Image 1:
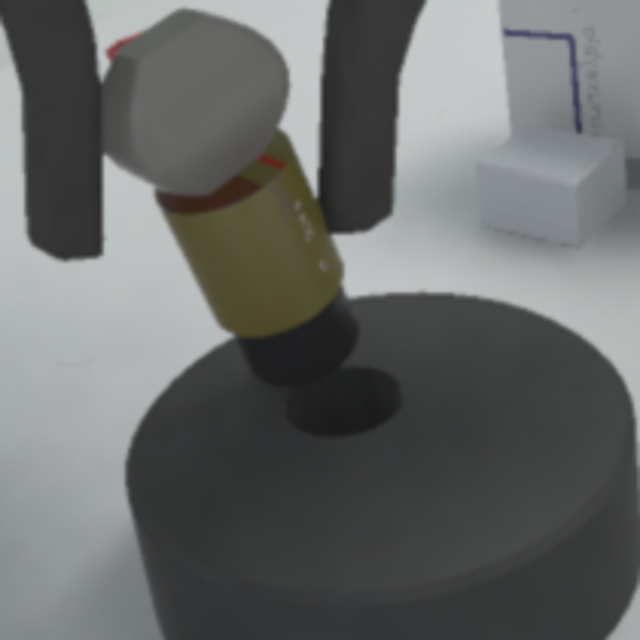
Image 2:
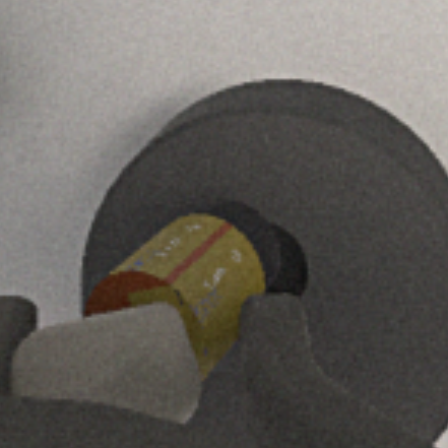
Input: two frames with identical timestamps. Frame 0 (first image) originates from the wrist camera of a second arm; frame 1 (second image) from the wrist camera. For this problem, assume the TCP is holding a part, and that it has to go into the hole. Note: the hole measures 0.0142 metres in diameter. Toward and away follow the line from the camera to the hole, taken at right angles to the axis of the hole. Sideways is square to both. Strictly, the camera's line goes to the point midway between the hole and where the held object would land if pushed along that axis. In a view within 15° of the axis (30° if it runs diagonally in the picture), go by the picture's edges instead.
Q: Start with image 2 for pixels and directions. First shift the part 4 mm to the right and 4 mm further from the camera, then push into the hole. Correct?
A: Not yet. Tilt the part's rear end 11° to the right and 8° nearer to the camera, pivoting on its tip. Then make that move, and guide it straight in.
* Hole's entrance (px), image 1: (344, 400)
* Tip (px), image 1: (305, 347)
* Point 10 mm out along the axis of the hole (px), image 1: (332, 328)
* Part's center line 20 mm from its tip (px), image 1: (244, 216)
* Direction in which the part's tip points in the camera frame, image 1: [0.33, 0.80, 0.51]
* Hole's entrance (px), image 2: (258, 269)
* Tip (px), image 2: (235, 247)
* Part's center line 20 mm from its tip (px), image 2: (169, 312)
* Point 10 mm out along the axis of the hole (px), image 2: (246, 298)
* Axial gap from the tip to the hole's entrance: 5 mm
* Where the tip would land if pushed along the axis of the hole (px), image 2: (242, 233)
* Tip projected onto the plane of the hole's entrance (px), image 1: (311, 385)
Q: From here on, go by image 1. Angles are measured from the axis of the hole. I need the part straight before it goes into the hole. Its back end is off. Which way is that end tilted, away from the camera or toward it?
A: Toward the camera.
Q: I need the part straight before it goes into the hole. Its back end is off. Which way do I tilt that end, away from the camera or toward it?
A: Away from the camera.
